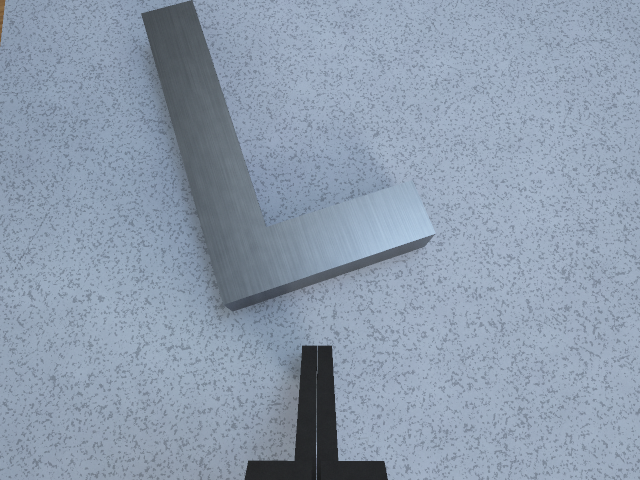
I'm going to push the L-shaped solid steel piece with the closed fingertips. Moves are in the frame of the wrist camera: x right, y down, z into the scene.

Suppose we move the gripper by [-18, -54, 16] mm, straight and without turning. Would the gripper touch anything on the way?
Yes.

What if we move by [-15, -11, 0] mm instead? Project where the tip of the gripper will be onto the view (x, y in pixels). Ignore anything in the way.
[279, 341]
